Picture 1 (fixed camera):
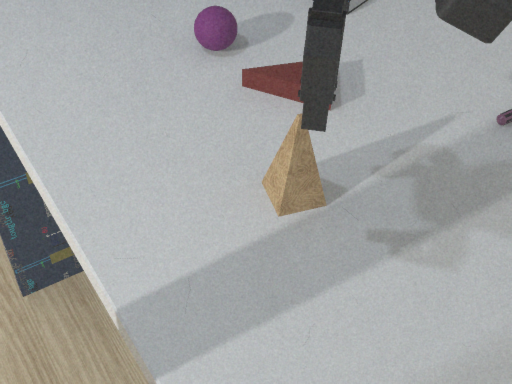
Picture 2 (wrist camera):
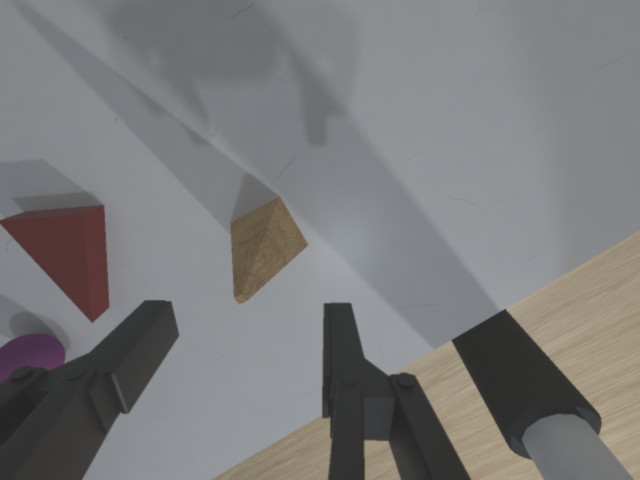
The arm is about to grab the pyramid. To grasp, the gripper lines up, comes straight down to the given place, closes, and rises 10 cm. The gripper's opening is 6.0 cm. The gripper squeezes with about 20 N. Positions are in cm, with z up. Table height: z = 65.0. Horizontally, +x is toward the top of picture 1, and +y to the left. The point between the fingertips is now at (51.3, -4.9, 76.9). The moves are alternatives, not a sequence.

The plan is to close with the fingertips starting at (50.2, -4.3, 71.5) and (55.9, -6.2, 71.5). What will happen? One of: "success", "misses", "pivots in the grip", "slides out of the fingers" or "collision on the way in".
slides out of the fingers

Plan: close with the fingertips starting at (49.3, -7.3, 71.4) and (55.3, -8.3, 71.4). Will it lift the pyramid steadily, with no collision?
No

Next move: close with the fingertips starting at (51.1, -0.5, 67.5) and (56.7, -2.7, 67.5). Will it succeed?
No

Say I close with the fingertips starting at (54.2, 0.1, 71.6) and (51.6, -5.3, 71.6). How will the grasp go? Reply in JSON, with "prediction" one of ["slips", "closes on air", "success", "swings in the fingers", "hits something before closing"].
{"prediction": "success"}

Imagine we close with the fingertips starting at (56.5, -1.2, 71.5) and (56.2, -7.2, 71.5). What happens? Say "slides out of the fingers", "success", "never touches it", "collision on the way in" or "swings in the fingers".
never touches it

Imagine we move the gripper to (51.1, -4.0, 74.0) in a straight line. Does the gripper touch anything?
No

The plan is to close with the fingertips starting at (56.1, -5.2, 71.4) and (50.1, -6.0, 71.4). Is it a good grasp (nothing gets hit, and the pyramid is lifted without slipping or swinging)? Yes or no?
No

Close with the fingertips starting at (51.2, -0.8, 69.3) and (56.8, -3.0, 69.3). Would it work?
No
